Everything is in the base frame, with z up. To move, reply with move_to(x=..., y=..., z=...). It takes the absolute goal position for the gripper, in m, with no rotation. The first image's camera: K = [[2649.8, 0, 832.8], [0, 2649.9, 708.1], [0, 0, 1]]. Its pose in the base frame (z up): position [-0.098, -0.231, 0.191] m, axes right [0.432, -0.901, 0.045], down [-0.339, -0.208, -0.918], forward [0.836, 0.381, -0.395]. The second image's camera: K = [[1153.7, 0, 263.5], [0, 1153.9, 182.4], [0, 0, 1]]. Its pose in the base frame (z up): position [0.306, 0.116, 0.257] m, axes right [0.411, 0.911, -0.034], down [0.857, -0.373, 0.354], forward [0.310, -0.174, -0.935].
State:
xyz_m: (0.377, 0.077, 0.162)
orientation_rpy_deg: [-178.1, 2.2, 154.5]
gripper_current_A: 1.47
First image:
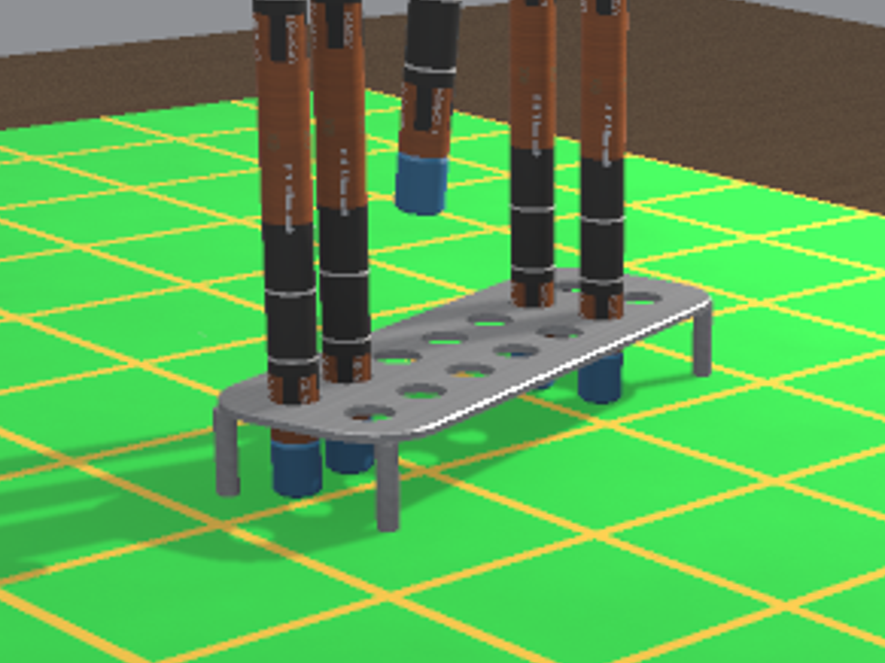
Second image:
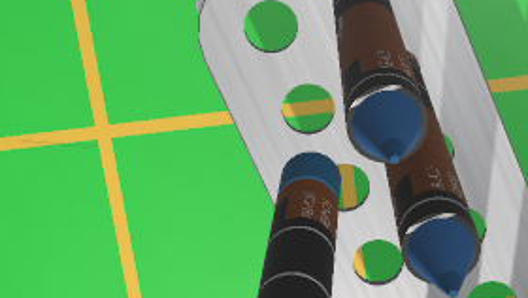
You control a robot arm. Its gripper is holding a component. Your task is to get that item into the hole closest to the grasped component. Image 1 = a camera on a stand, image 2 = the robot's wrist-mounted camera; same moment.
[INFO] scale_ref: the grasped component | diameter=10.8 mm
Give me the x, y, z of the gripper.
(0.377, 0.077, 0.162)

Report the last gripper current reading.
1.47 A

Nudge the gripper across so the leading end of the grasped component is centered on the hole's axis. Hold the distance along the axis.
move_to(x=0.376, y=0.077, z=0.162)
